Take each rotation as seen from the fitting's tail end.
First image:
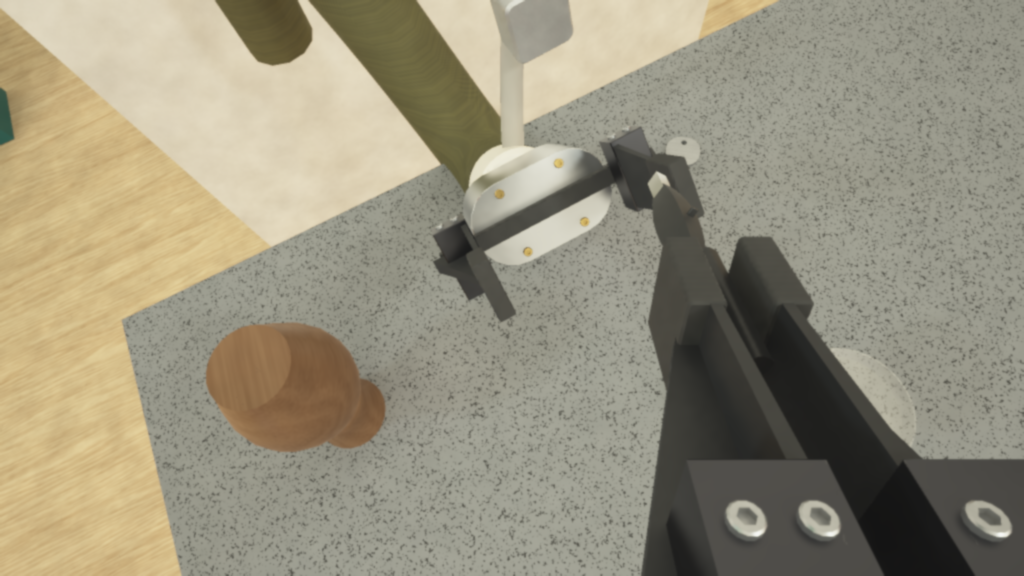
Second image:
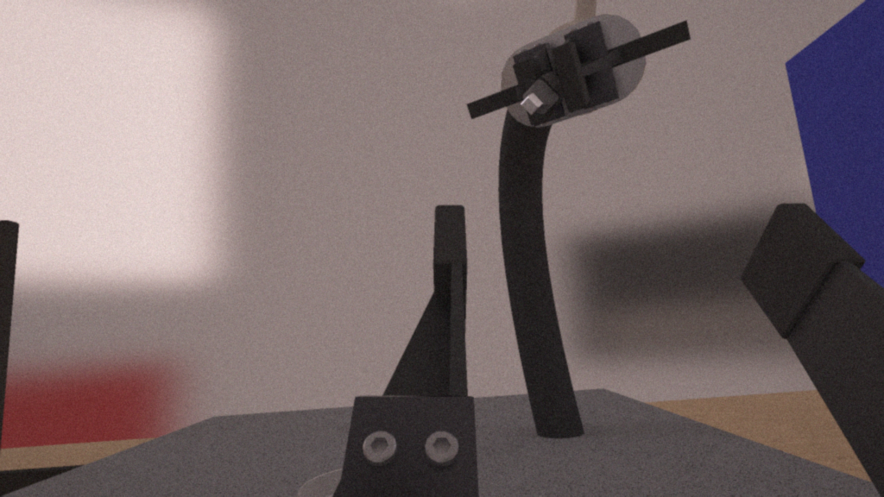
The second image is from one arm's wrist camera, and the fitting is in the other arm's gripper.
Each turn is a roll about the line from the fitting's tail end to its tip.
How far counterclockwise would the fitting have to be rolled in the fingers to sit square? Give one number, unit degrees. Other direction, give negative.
27
